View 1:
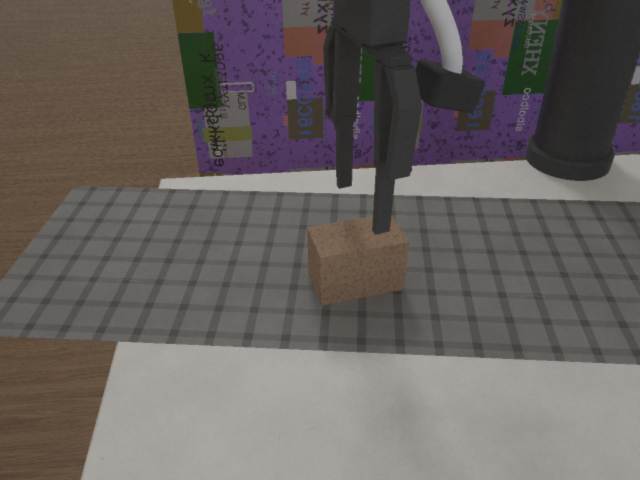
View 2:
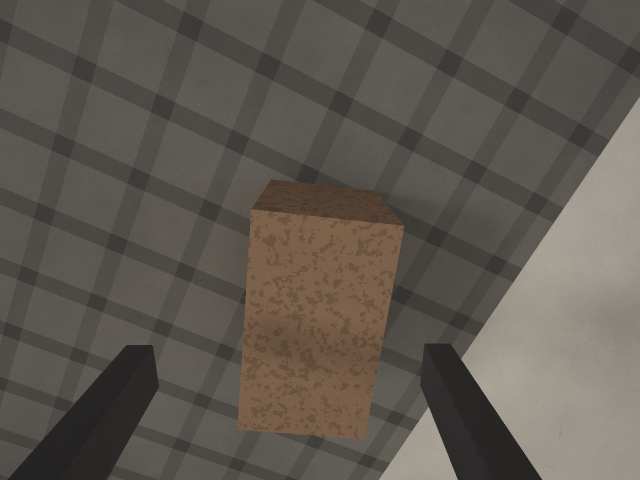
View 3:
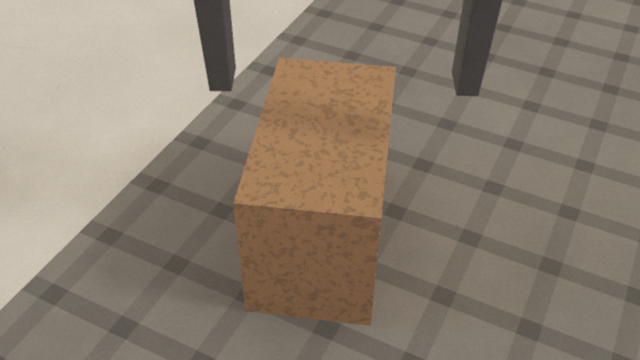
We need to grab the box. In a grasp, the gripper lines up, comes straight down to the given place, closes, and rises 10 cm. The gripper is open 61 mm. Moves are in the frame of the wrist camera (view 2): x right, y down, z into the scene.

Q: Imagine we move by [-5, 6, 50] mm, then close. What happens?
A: It's held firmly, and lifts cleanly.

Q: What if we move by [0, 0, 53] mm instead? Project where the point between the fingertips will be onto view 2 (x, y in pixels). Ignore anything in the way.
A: [301, 319]

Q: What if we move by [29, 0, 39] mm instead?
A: [388, 327]

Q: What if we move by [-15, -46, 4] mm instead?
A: [226, 168]

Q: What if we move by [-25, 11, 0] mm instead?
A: [180, 414]

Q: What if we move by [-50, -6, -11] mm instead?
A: [35, 352]

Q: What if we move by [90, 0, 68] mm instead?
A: [523, 311]

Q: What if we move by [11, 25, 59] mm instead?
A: [329, 382]
